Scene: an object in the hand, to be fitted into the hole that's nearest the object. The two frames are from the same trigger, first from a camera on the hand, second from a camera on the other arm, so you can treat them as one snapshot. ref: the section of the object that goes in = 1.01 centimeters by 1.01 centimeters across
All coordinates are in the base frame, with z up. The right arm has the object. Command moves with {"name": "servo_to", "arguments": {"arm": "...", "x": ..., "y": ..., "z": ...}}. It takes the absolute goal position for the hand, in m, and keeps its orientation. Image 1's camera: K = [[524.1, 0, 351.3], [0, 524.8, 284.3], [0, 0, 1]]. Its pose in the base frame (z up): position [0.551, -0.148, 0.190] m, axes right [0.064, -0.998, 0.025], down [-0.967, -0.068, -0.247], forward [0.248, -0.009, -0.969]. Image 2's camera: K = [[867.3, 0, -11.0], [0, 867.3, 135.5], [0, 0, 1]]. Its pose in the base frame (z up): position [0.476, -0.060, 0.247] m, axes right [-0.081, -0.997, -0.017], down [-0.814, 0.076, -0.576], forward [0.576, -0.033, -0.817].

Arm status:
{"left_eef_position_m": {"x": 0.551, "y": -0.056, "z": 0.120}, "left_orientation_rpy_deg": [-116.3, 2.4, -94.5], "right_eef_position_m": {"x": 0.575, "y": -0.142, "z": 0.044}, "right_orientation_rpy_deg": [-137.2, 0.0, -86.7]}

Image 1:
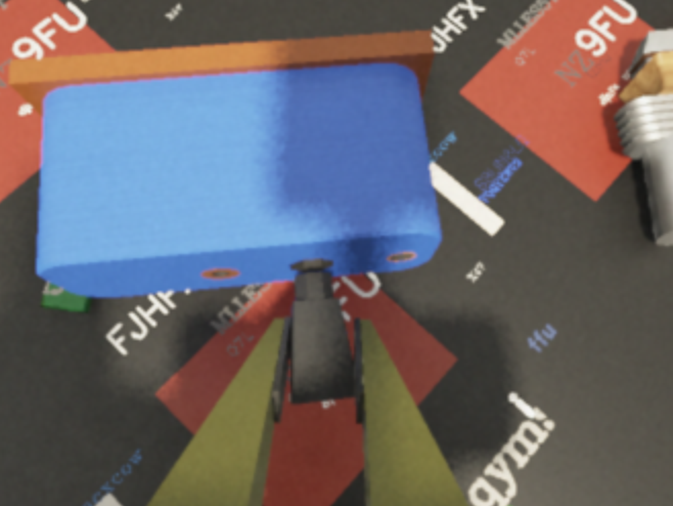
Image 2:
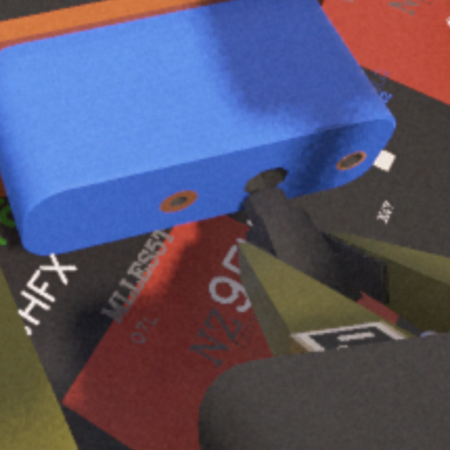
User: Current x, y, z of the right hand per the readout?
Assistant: {"x": 0.575, "y": -0.142, "z": 0.044}
